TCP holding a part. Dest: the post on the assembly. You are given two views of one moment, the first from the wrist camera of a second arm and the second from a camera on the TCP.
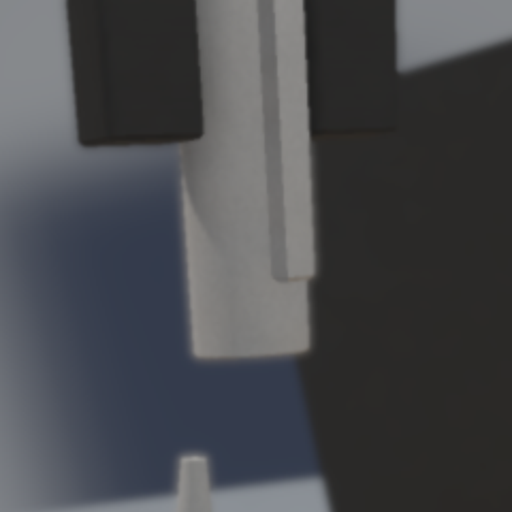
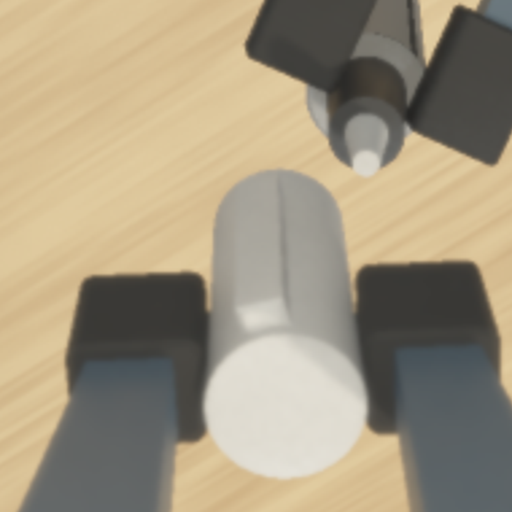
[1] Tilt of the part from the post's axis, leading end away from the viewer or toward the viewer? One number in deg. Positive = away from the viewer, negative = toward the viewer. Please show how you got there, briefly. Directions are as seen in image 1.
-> If it were straight, the part would be seen about 87° from end-on
It's seen about 85° from end-on
Its tail end leans 87 - 85 = 2° toward the viewer, so its leading end points away from the viewer
=> 2
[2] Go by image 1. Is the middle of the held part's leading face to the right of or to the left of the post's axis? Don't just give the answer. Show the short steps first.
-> Leading end at (251, 353), post at (193, 458)
Gap along the axis ≈ 10.6 mm
Pushed straight on, it lands at (252, 450)
Its miss has a component of 58.6 px to the right
Scale that way ≈ 9.23 px/mm
Offset = 58.6 / 9.23 = 6.3 mm
=> Right
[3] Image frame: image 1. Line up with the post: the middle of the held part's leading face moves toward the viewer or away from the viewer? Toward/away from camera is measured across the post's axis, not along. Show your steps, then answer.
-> Image 1: leading end at (251, 353), post at (193, 458)
Image 2: leading end at (278, 228), post at (366, 163)
Let g be the gap along the axis, d the offset away from image 1's camera, and s the offset to the right in image 1
s ≈ 6.3 mm
In image 1 it looks 11.3 mm out along the axis: 0.99 g + 0.12 d = 11.3
In image 2 it looks 6.4 mm out along the axis: 0.34 g + 0.84 d - 0.41 s = 6.4
Solving: g = 10.6 mm, d = 6.4 mm
=> Toward
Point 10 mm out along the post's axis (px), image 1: (192, 362)
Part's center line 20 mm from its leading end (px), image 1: (240, 159)
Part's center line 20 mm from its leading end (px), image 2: (282, 314)
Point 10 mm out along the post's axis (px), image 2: (366, 198)
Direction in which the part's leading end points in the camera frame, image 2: [-0.04, -0.41, 0.91]
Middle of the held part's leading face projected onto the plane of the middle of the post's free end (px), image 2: (283, 190)
